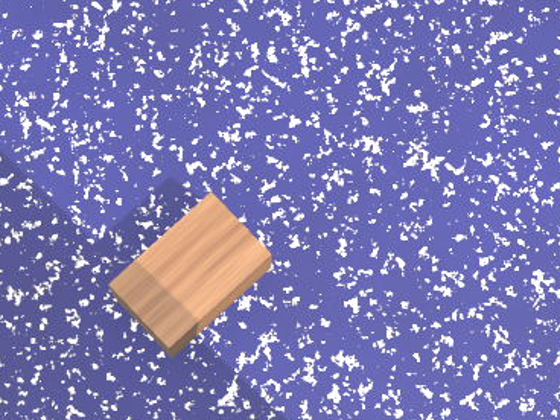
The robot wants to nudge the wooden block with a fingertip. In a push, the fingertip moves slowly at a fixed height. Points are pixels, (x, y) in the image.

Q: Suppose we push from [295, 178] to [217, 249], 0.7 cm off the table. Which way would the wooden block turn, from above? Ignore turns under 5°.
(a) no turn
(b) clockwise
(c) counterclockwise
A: a
